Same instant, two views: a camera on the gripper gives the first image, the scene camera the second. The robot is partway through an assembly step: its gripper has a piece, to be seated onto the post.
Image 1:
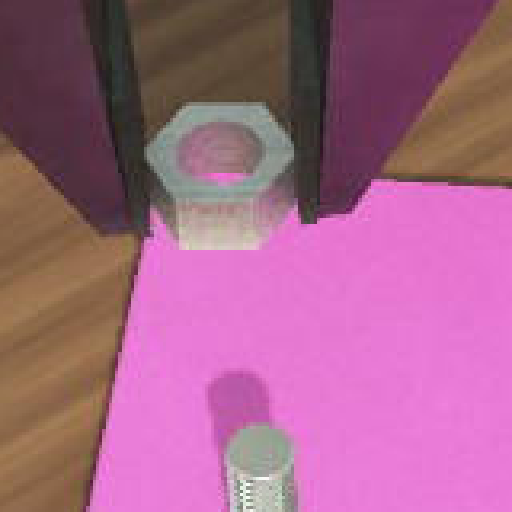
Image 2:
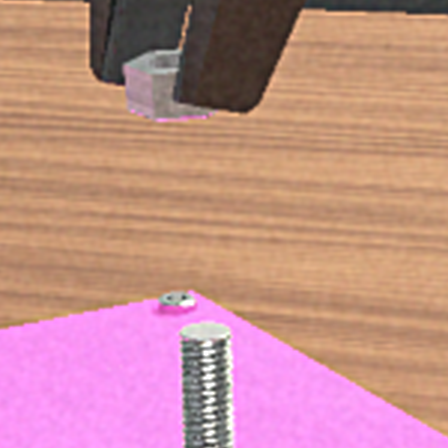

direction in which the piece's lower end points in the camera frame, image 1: [0.09, 0.54, 0.84]
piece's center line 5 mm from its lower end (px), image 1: (219, 153)
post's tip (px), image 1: (260, 450)

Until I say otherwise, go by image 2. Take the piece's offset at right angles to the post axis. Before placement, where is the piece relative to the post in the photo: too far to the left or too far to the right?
It's too far to the left.

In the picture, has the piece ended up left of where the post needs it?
Yes
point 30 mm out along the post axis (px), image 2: (197, 63)
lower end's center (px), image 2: (180, 108)
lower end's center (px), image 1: (223, 203)

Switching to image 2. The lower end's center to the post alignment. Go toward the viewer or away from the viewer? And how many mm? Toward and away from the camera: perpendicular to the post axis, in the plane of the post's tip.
3.3 mm away
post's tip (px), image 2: (205, 330)
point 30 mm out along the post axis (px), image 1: (243, 201)
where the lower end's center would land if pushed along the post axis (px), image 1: (240, 416)
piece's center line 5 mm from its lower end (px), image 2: (177, 61)
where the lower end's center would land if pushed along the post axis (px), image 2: (187, 341)

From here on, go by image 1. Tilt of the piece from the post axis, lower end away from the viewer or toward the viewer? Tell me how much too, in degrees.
2 degrees toward

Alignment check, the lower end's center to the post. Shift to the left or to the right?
right

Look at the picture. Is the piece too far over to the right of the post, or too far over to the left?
left
